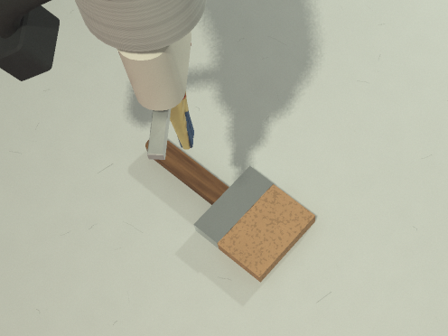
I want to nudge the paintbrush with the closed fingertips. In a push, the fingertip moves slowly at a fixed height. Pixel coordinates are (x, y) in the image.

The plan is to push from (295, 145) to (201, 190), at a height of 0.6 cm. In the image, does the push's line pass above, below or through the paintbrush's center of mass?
Above it

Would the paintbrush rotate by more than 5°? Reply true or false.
true
